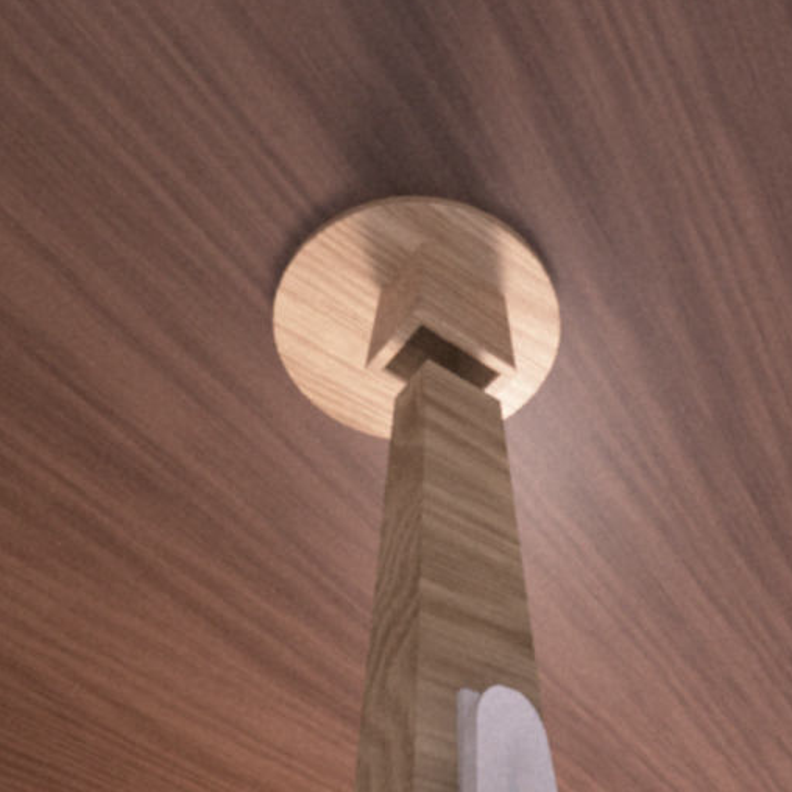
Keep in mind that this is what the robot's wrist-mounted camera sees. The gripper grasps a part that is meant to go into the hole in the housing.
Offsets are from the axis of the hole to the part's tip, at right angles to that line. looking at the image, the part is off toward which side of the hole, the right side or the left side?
the right side
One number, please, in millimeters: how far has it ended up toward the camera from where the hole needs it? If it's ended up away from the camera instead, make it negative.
-1.4 mm
